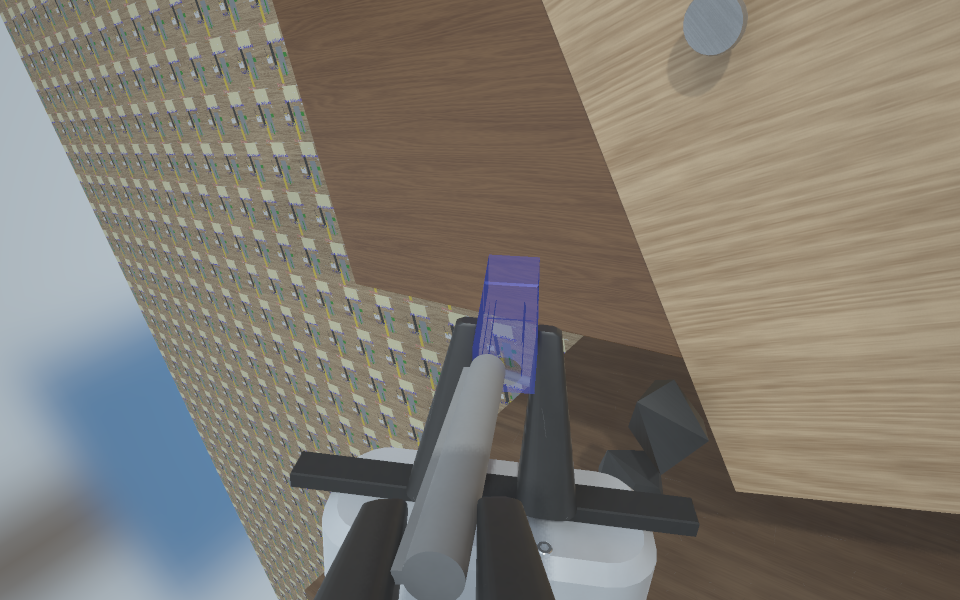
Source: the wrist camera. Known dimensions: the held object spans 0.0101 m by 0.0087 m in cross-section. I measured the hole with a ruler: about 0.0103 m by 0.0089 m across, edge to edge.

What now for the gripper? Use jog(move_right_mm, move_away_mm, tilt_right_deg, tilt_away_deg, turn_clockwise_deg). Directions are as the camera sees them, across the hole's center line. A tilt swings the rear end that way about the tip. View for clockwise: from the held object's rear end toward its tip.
jog(3.9, 0.8, 3, 15, 6)

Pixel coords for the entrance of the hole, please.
(503, 371)

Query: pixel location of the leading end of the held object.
(487, 370)

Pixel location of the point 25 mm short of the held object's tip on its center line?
(474, 421)

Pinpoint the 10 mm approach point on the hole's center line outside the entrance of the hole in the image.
(501, 399)

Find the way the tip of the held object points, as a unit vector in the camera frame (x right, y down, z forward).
[0.12, -0.29, 0.95]

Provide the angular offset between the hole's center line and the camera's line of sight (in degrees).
39

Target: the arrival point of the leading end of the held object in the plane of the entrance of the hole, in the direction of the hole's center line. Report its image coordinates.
(488, 367)
